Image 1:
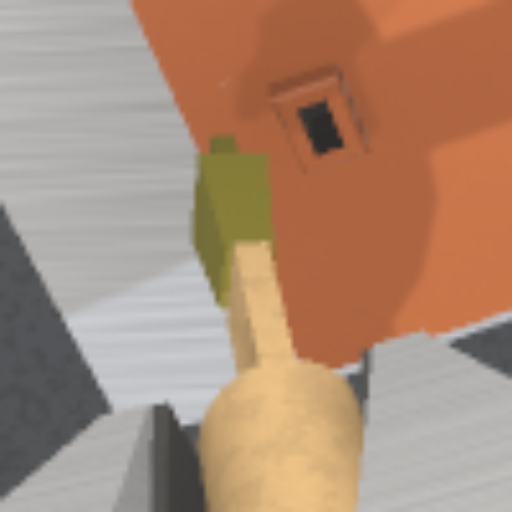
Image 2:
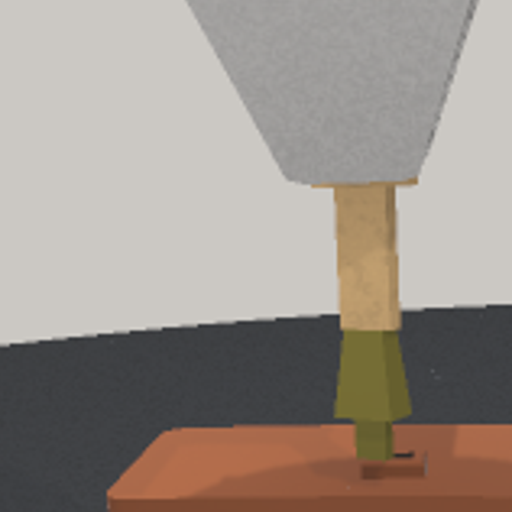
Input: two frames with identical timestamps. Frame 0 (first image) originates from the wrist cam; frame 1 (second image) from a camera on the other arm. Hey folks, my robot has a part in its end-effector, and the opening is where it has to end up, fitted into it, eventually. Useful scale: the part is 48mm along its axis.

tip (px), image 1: (220, 158)
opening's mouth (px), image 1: (321, 128)
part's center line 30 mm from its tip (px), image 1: (276, 418)
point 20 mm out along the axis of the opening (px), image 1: (354, 291)
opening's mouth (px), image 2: (394, 455)
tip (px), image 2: (374, 458)
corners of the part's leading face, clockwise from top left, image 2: (356, 458), (363, 454), (393, 458), (386, 461)
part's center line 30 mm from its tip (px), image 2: (365, 202)
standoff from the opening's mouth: 1.9 mm
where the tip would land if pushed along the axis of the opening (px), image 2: (375, 473)
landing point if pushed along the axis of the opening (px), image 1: (219, 143)
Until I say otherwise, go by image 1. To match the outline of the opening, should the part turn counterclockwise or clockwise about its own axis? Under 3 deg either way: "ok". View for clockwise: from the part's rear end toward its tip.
counterclockwise
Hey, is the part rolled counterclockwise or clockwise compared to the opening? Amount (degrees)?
clockwise, 24 deg
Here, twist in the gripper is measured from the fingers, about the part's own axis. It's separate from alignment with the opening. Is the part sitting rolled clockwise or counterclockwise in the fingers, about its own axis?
clockwise
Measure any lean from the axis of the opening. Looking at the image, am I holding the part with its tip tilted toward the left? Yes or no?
Yes
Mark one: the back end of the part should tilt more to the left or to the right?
left
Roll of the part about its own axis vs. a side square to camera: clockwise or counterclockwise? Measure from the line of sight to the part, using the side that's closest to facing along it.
clockwise
